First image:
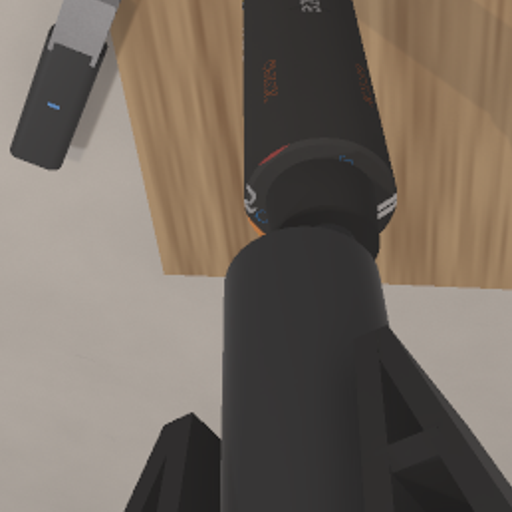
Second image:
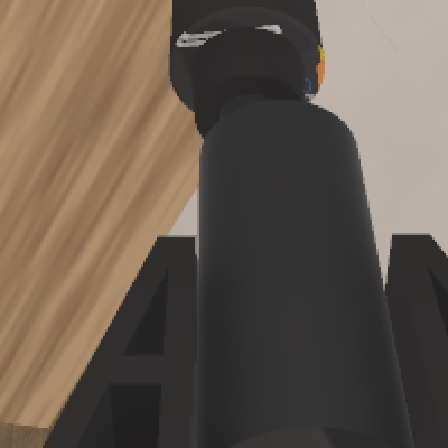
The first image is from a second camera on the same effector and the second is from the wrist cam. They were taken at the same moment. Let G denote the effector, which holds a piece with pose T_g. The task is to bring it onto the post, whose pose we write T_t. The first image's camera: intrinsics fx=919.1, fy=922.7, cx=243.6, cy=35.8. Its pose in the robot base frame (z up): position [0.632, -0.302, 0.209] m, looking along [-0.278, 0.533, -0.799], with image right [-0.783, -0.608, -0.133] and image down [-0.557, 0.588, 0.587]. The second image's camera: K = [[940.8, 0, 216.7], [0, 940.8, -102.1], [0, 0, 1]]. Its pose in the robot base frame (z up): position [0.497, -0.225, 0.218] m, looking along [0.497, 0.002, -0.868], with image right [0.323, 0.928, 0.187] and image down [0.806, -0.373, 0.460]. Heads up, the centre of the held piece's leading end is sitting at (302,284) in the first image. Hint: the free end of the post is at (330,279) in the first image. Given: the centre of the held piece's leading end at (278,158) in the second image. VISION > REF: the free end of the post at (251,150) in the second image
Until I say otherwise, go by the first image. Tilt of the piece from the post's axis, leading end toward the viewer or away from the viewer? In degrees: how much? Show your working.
Leading end at (302,284)
20 mm back along its center line: (314,429)
If it were straight, that would be at (314,429)
The difference has a component of 0.0 px away from the viewer
At about 6.58 px/mm, that's 0.0 / 6.58 = 0.0 mm
Its rear end leans asin(0.0 / 20) = 0° that way
=> 0°
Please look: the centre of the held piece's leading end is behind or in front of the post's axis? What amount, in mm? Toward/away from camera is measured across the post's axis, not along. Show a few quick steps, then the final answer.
The first image: leading end at (302,284), post at (330,279)
The second image: leading end at (278,158), post at (251,150)
Let g be the gap along the axis, d the offset away from the first image's camera, and s the offset to the right in the first image
s ≈ -3.4 mm
In the first image it looks 0.3 mm out along the axis: 0.7 g + 0.71 d + 0.02 s = 0.3
In the second image it looks 1.1 mm out along the axis: 0.7 g - 0.62 d - 0.35 s = 1.1
Solving: g = 0.2 mm, d = 0.3 mm
=> behind, 0.3 mm
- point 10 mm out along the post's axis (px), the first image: (338,344)
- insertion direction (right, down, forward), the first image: [-0.01, -0.49, 0.87]
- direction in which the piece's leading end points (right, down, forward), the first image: [-0.01, -0.49, 0.87]
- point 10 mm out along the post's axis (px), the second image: (254,217)
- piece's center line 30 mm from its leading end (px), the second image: (299,402)
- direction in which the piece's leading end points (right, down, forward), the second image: [-0.01, -0.49, 0.87]
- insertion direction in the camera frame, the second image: [-0.01, -0.49, 0.87]
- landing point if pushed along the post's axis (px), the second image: (278,157)
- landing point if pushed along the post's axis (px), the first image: (301,284)
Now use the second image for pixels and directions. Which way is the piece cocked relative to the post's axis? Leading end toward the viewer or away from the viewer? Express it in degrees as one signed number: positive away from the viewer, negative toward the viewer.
0
